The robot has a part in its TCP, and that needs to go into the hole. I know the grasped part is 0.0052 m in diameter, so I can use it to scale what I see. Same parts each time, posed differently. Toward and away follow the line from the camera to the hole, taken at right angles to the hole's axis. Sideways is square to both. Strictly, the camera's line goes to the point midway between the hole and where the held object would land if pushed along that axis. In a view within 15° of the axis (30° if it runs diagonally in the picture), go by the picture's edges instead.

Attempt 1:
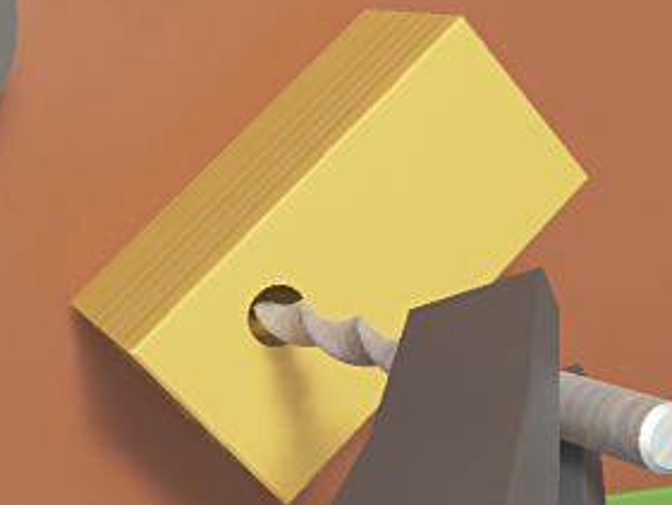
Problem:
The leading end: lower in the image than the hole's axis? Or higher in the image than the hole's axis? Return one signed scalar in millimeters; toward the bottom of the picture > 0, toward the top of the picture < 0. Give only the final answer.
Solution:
0.0

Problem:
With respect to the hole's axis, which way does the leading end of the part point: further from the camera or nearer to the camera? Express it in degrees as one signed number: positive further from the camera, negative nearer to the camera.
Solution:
-1

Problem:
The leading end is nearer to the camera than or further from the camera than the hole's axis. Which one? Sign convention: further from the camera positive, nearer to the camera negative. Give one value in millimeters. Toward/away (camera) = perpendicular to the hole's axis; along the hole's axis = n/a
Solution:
-0.6

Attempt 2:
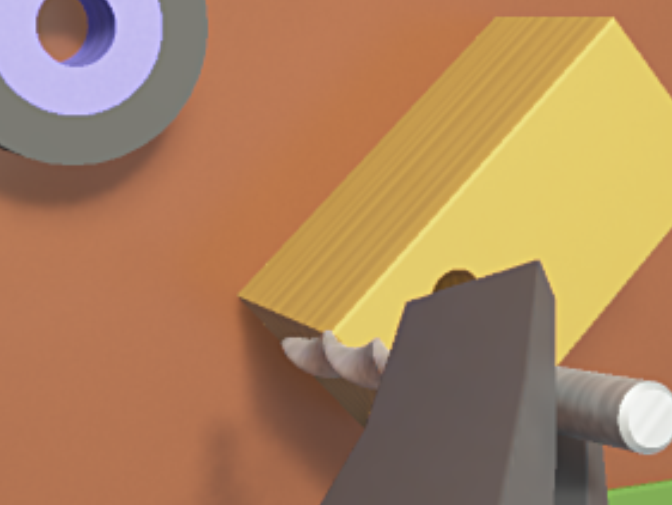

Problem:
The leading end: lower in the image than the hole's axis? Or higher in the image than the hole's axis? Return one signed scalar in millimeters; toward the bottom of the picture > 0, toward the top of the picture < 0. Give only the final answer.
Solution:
11.8

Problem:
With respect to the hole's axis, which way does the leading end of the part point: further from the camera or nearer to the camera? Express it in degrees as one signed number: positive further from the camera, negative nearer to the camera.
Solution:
6

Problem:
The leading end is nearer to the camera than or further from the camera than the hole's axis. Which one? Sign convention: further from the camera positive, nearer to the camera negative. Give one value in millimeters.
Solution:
-17.2

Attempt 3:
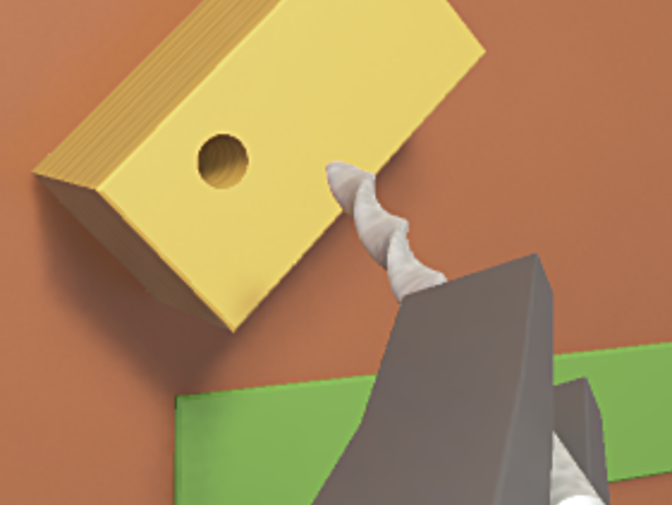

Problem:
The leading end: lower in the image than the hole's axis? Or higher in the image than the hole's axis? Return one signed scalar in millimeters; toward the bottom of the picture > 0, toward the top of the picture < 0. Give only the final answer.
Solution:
-1.2

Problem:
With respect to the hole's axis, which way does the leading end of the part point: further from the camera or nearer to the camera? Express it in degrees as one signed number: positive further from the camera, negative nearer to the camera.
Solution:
10

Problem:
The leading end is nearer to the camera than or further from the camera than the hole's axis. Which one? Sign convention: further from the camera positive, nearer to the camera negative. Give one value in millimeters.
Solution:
1.5

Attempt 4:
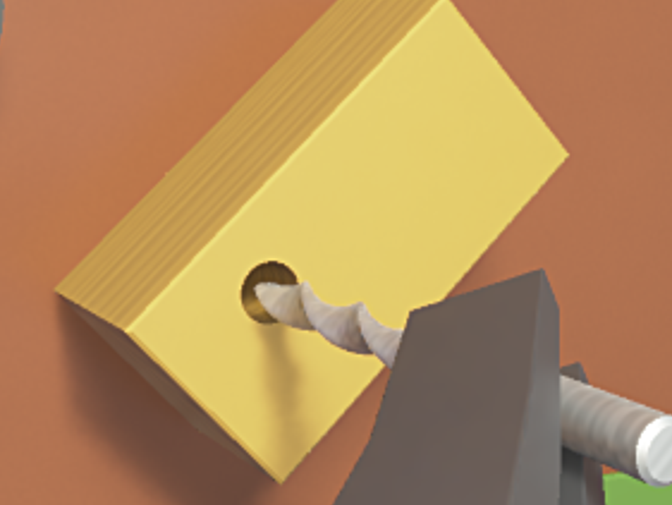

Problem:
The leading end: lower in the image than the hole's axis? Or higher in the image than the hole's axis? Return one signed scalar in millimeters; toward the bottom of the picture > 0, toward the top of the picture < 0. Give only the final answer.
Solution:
0.0

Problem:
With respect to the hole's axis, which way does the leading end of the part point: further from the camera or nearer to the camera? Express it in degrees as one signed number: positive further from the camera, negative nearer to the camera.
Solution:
0

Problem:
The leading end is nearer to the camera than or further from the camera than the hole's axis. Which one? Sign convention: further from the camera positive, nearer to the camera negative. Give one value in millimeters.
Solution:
0.0

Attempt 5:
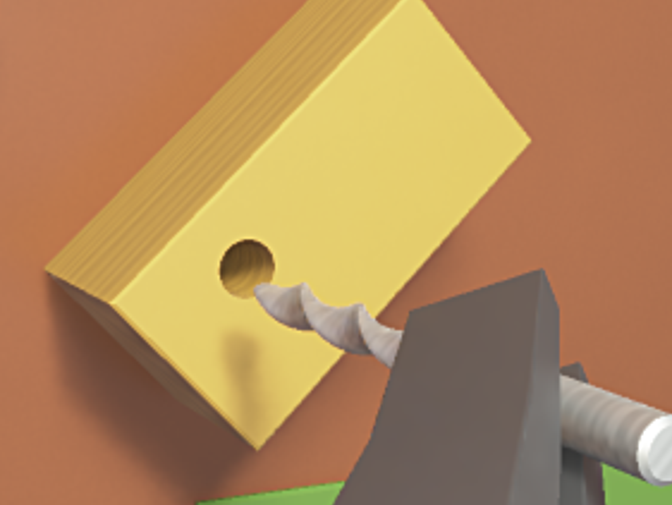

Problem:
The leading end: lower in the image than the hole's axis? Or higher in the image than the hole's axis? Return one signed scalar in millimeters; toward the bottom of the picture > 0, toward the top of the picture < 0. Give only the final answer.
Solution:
1.7

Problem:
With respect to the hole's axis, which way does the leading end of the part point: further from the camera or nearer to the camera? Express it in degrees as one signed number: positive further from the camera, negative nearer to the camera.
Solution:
0

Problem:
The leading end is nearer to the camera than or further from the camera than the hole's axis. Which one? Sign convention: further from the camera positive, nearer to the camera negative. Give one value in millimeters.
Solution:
-1.6
